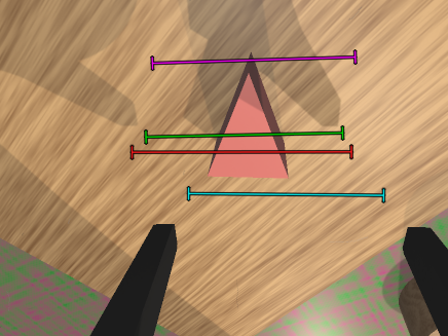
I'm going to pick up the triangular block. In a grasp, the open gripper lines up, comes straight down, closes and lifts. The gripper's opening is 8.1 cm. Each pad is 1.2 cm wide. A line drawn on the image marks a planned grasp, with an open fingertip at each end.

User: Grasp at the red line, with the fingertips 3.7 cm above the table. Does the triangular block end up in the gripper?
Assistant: No
